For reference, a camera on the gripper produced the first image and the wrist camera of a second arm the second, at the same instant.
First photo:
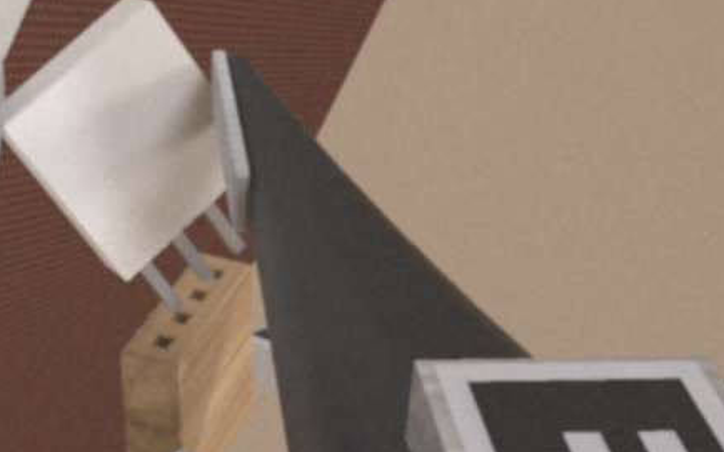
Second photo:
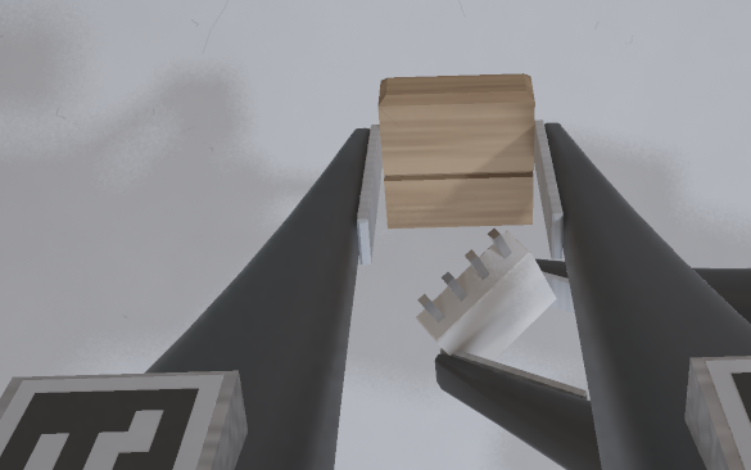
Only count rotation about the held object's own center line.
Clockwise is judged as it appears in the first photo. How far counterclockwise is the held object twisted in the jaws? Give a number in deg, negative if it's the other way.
27
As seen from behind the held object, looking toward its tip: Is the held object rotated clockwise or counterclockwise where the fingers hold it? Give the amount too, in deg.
27 deg counterclockwise
